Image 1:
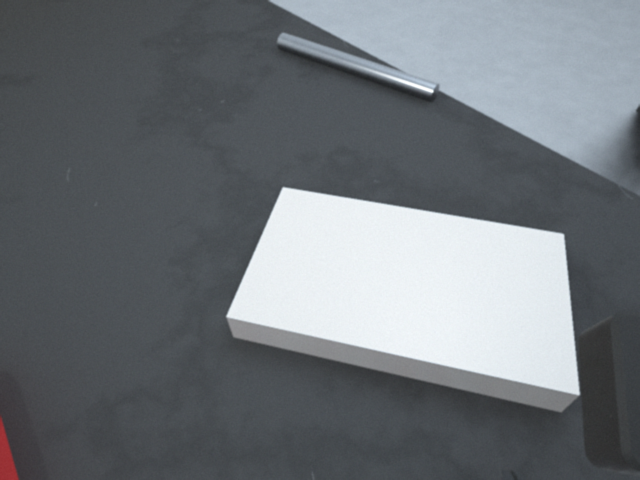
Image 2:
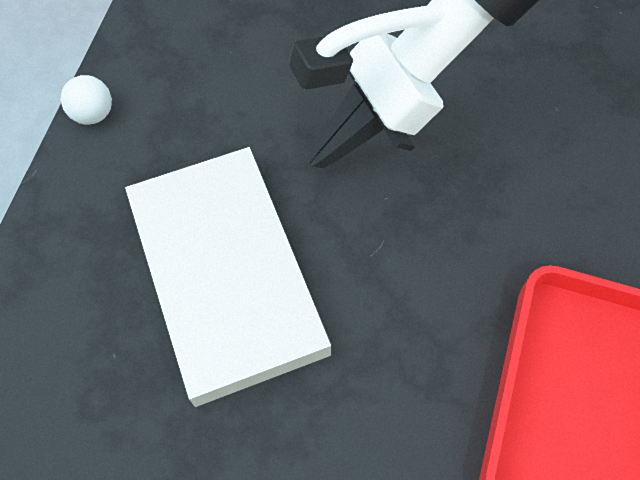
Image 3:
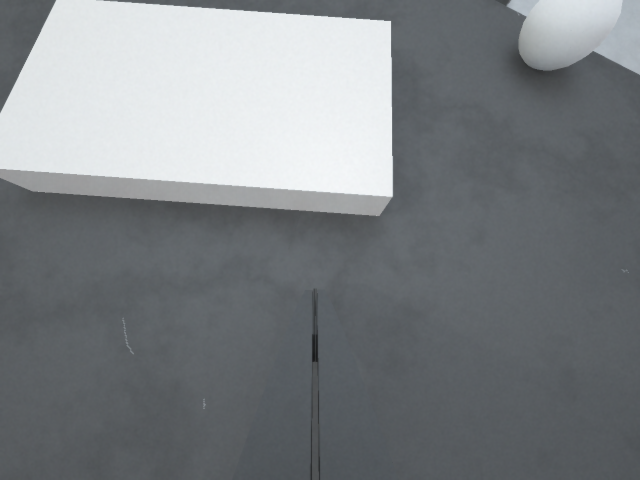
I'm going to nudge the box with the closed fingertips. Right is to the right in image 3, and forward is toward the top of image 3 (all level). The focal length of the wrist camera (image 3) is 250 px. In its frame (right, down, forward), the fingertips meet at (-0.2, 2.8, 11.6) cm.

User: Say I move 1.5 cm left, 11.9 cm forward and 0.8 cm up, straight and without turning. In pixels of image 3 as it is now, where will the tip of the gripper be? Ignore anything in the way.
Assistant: (290, 81)

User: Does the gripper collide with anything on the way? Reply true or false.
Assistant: true
